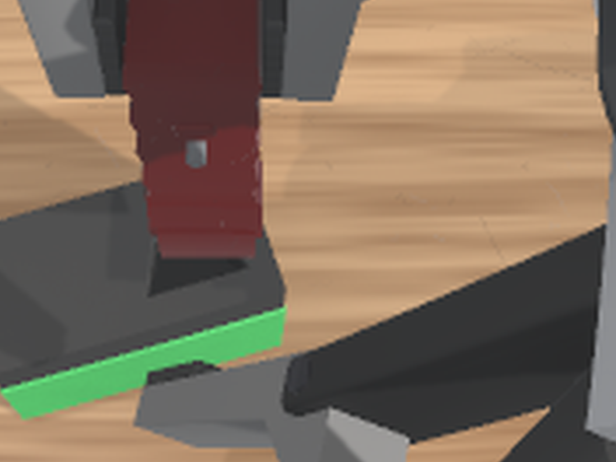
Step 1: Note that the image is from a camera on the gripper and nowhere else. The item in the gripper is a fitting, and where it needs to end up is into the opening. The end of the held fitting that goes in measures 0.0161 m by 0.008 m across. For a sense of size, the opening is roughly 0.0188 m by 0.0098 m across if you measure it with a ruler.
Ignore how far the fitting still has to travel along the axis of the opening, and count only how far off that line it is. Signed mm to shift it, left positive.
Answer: 3.6 mm

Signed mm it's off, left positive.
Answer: -3.6 mm

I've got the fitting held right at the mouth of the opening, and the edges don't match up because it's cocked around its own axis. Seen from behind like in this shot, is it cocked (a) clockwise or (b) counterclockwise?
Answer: a

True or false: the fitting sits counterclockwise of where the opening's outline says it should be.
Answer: False.
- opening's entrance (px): (189, 256)
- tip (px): (208, 237)
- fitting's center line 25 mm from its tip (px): (203, 176)
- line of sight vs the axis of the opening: 21°
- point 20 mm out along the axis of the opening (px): (185, 214)
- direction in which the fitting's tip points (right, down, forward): [0.04, 0.39, 0.92]
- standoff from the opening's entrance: 13.0 mm
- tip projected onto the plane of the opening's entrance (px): (209, 263)
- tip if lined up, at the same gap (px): (187, 230)
